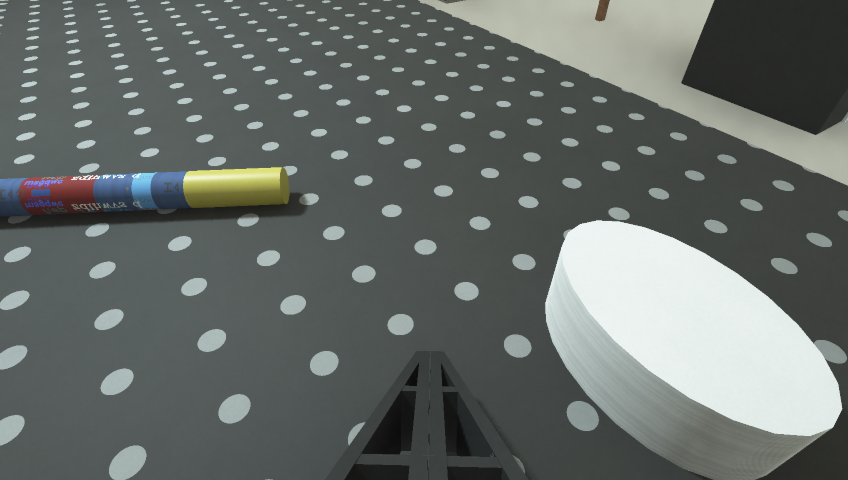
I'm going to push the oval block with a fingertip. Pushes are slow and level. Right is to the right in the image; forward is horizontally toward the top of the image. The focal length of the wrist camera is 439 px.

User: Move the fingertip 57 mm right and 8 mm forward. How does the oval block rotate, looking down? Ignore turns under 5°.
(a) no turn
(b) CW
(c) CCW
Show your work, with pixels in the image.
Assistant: The push goes from (429, 370) to (621, 346).
In the image, it goes mostly right.
The center of mass is at (661, 334). Projected to the push's height, it's at (656, 342).
The push's line passes through the center of mass.
Pushing right, through the center of mass, slides it with almost no turn.
Answer: a
